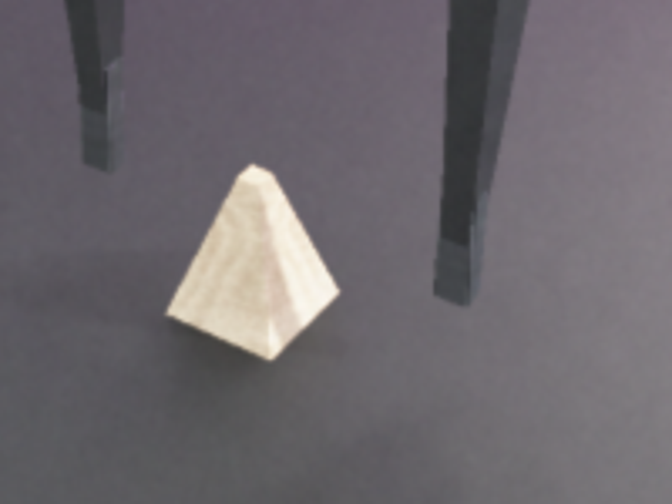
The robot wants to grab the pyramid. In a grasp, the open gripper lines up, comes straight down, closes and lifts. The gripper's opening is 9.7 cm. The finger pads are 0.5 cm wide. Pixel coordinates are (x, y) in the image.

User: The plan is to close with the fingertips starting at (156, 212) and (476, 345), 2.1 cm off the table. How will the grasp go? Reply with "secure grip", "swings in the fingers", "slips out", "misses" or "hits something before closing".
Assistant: secure grip
